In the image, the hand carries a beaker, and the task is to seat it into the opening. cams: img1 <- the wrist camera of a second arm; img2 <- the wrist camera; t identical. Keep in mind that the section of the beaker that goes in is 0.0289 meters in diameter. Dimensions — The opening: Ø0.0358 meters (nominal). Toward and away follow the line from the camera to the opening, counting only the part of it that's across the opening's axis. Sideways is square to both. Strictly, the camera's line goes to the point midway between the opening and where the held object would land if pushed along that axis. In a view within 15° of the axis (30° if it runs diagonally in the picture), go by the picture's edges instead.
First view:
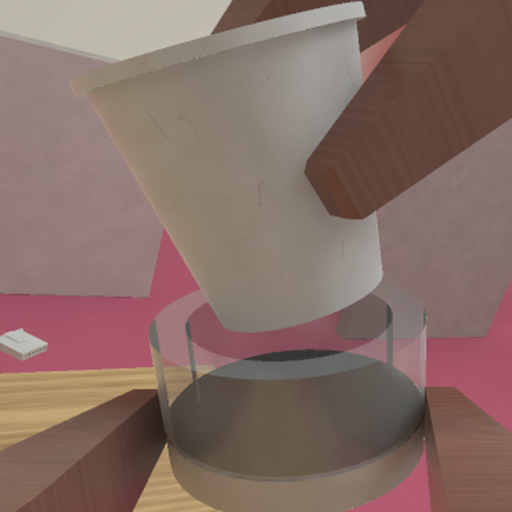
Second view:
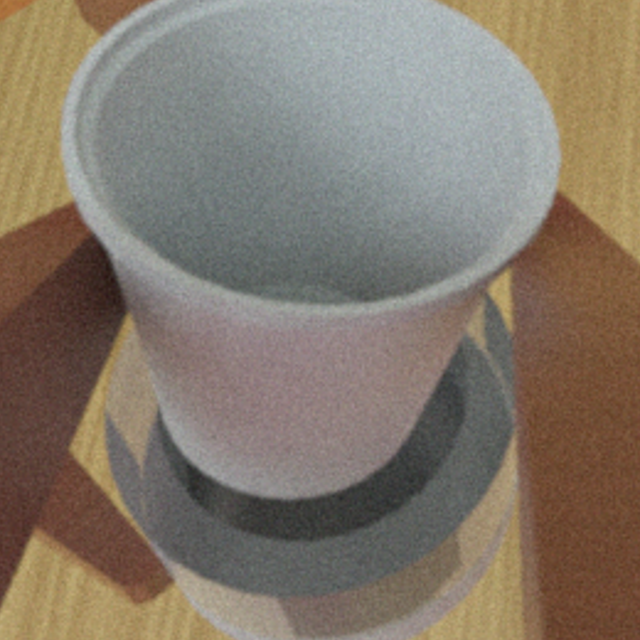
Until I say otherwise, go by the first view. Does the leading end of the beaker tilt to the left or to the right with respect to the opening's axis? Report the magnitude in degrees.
14 degrees right

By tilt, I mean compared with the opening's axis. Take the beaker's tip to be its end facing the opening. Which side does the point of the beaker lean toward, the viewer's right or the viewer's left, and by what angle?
The viewer's right, 14°

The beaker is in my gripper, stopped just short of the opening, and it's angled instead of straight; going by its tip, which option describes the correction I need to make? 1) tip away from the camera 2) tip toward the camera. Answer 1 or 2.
1

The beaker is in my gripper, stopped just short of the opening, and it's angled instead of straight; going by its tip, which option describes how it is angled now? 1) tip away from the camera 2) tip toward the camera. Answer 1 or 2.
2

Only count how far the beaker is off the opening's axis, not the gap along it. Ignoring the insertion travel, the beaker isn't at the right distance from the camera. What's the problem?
It's too close to the camera.

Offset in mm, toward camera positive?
0.7 mm
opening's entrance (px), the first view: [290, 316]
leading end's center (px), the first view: [301, 294]
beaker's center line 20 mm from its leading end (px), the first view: [264, 181]
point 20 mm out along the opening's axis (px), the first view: [282, 203]
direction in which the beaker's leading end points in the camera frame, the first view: [0.24, 0.88, 0.40]
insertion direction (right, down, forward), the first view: [0.00, 0.90, 0.43]
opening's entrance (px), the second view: [314, 387]
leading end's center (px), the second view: [293, 382]
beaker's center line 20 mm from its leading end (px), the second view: [305, 269]
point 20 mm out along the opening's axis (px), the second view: [291, 303]
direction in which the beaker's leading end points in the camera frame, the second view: [-0.20, 0.72, 0.67]
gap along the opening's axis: 4.2 mm
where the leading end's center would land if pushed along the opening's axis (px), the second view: [298, 398]
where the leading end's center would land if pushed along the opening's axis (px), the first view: [303, 317]
